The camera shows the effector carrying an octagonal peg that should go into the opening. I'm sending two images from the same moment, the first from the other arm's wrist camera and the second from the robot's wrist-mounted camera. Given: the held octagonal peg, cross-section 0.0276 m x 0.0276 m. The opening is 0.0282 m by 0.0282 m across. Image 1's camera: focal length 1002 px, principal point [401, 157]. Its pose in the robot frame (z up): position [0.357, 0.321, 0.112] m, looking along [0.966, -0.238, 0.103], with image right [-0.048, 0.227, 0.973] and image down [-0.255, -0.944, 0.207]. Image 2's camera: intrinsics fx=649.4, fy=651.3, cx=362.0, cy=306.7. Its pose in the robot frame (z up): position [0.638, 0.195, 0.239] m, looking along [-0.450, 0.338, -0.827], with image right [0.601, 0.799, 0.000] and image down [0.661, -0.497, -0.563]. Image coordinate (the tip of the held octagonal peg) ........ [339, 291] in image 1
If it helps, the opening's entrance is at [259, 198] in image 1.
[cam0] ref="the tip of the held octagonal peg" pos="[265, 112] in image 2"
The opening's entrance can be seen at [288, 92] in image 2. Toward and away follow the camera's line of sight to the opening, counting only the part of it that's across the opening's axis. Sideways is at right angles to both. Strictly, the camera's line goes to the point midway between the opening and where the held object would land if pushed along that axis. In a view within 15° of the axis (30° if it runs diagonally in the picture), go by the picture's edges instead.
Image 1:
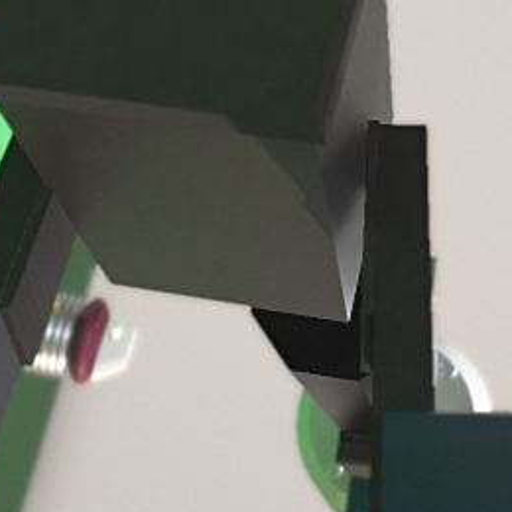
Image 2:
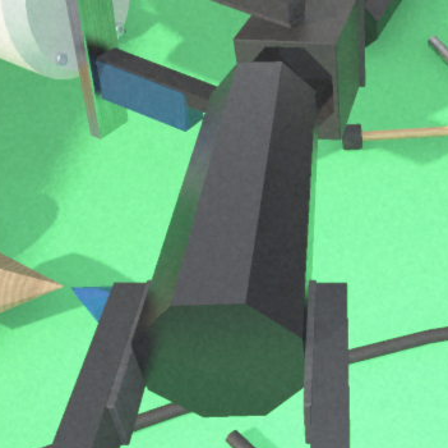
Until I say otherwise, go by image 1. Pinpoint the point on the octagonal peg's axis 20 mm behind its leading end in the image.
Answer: [351, 319]
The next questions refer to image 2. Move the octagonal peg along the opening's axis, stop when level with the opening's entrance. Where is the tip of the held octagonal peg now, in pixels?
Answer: [291, 66]
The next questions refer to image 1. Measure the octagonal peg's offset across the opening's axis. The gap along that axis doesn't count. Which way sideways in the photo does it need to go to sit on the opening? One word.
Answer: left
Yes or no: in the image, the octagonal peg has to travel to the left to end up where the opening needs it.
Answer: Yes
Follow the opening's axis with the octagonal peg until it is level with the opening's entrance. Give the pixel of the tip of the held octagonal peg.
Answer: [321, 197]
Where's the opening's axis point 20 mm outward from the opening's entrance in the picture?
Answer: [278, 262]
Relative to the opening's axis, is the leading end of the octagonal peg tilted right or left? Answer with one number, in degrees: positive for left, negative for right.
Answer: 4
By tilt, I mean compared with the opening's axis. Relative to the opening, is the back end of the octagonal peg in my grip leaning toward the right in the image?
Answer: Yes
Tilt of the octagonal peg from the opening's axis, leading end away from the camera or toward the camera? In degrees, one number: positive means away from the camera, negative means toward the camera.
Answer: -9
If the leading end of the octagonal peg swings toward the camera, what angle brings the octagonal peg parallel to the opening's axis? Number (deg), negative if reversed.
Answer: -9
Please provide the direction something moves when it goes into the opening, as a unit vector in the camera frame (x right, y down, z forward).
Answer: [-0.02, -0.53, -0.85]
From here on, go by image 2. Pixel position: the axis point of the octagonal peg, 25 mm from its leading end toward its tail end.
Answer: [257, 160]
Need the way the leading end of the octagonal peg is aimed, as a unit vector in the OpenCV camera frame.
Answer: [-0.03, -0.68, 0.73]
